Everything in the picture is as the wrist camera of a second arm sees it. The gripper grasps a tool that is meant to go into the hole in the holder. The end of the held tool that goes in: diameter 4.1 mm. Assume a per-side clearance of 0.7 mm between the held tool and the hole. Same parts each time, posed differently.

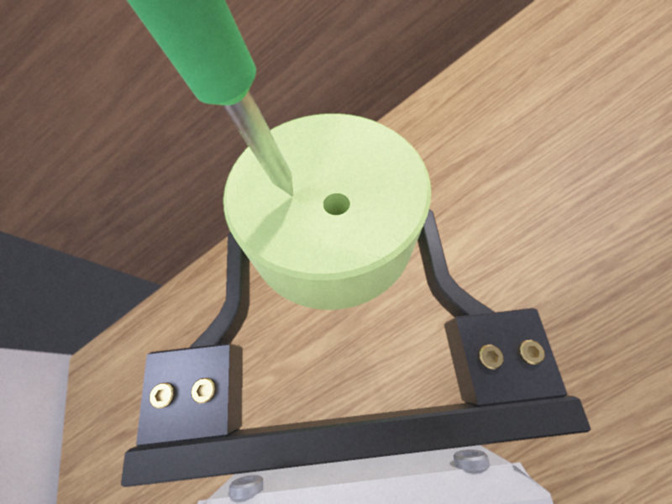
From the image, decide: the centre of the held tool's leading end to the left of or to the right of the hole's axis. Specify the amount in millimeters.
Left, 8 mm
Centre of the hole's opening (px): (336, 204)

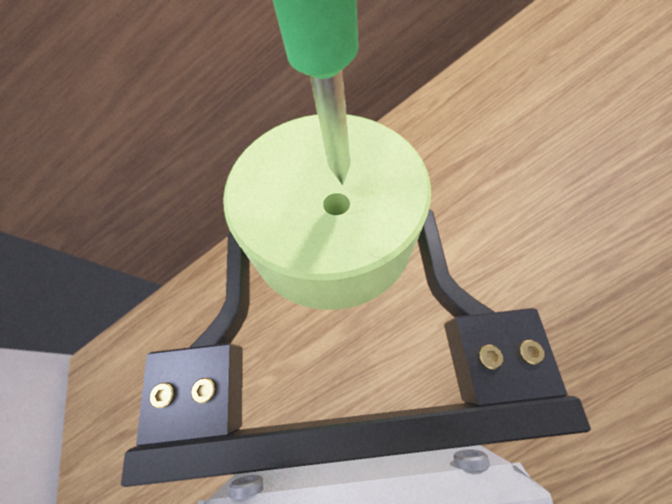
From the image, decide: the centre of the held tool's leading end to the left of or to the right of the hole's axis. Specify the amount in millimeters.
Right, 1 mm
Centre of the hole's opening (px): (336, 204)

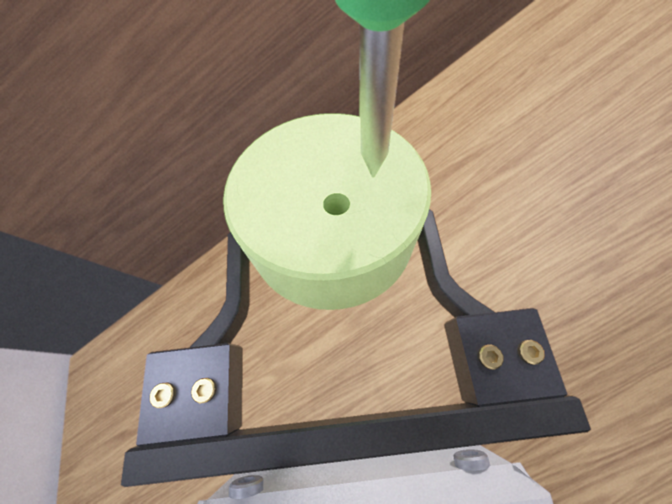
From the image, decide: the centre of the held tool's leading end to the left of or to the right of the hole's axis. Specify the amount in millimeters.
Right, 7 mm
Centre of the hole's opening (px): (336, 204)

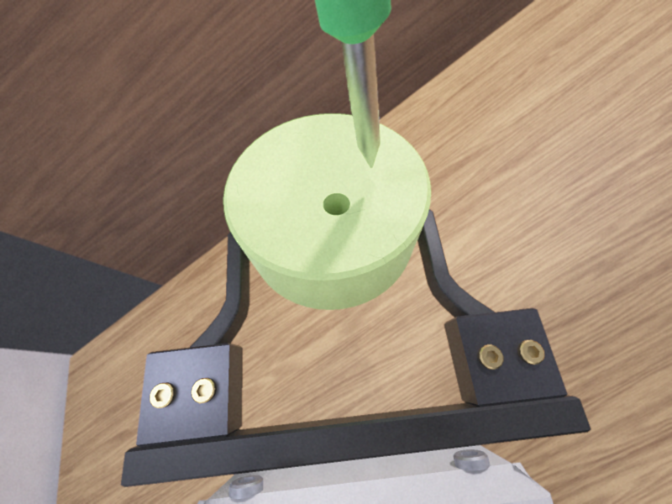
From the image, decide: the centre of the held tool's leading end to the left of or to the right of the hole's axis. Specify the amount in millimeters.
Right, 7 mm
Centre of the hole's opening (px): (336, 204)
